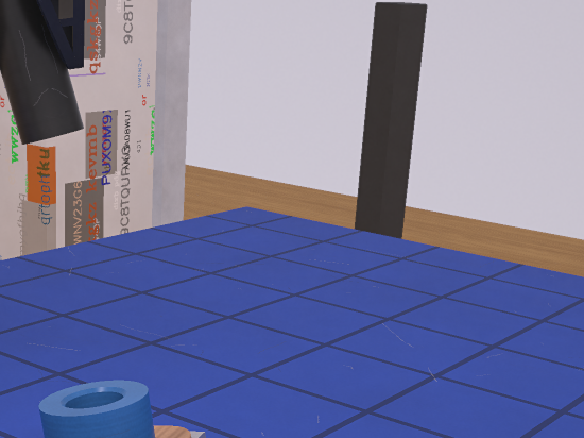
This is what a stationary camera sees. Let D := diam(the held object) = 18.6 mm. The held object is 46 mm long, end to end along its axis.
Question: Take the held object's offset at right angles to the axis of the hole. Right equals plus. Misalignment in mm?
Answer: 0.7 mm

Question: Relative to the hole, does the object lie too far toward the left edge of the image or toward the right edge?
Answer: It lies too far toward the right edge.

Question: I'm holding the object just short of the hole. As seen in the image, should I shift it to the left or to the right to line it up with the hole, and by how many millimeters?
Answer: To the left, 0.7 mm

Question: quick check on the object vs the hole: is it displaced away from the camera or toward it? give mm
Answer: toward the camera, 8.5 mm

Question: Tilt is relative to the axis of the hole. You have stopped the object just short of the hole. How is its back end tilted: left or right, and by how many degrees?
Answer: Left, 7°
